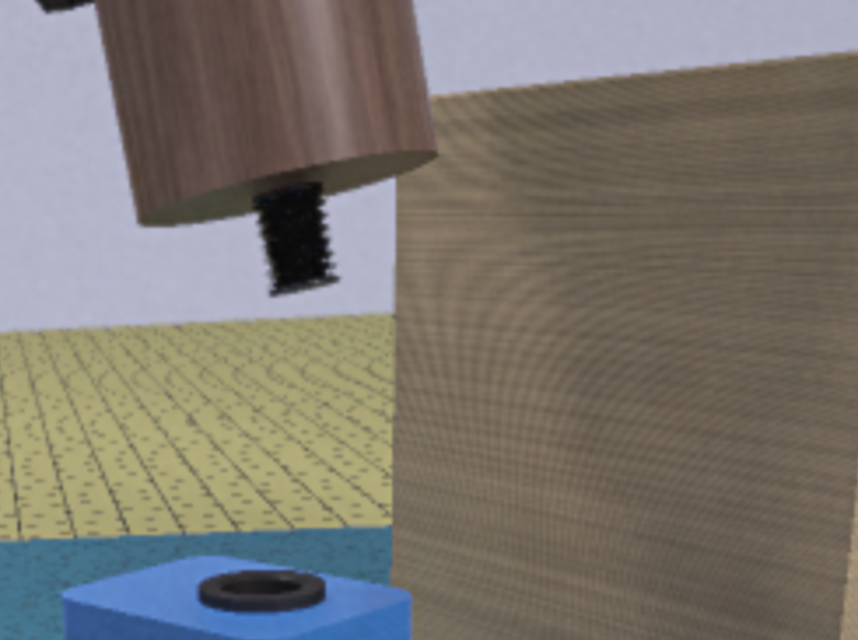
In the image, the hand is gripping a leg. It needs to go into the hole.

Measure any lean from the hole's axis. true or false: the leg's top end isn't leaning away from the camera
false
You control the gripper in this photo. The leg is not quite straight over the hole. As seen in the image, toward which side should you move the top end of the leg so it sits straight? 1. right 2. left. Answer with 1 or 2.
1
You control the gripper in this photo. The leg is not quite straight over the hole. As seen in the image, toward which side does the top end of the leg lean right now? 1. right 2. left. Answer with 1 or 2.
2
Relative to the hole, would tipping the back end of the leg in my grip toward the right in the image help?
Yes
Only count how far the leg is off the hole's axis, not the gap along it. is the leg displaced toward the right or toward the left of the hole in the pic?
toward the right
